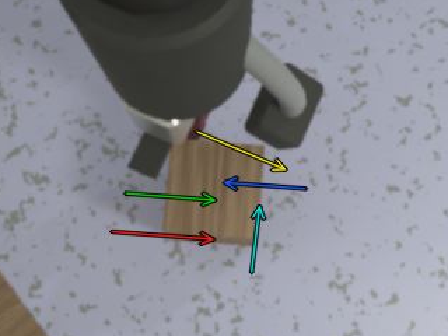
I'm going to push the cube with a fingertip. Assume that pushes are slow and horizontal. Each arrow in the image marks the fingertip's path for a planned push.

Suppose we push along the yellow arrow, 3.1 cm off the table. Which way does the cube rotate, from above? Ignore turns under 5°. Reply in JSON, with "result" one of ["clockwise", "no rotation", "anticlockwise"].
{"result": "clockwise"}
